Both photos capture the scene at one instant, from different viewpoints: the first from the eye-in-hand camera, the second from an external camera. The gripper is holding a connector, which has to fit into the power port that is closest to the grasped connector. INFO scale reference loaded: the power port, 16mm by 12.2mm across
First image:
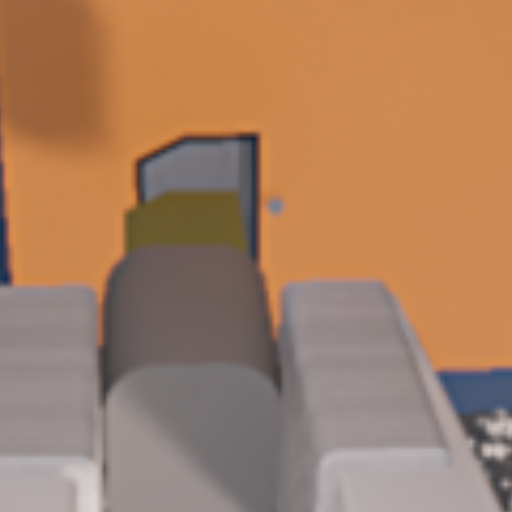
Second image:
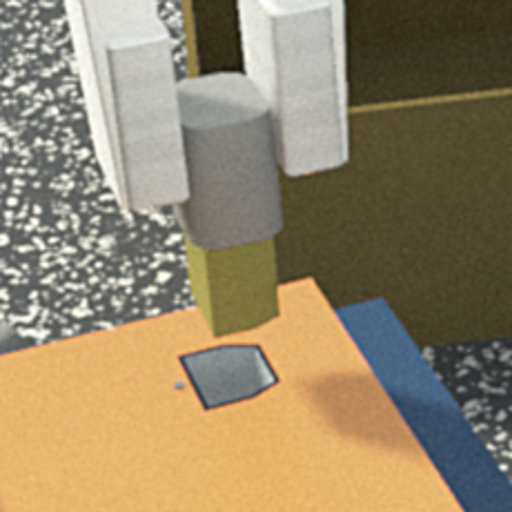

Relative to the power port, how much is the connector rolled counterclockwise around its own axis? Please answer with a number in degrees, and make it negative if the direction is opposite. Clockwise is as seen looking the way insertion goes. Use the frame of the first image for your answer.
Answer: -1

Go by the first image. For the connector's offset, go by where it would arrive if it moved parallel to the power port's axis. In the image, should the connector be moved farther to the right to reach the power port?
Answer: Yes
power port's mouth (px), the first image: (197, 208)
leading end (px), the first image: (180, 256)
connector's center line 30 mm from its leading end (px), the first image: (189, 403)
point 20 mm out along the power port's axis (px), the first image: (208, 285)
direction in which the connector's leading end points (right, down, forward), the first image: [0.00, -0.49, 0.87]
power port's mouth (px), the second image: (230, 372)
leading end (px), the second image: (237, 308)
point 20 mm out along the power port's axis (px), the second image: (217, 272)
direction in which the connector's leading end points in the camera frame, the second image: [0.05, 0.89, 0.45]
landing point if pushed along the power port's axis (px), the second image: (244, 368)
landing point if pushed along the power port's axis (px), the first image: (175, 211)
